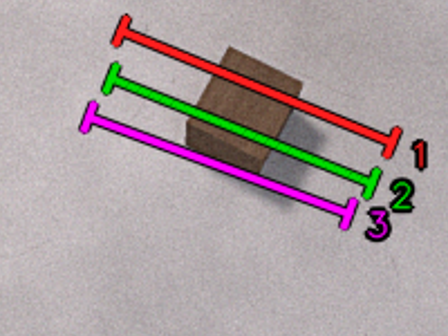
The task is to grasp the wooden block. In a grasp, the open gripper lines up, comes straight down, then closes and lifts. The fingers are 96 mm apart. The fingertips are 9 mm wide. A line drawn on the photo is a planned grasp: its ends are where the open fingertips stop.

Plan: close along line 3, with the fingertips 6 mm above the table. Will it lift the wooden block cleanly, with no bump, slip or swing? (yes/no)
no
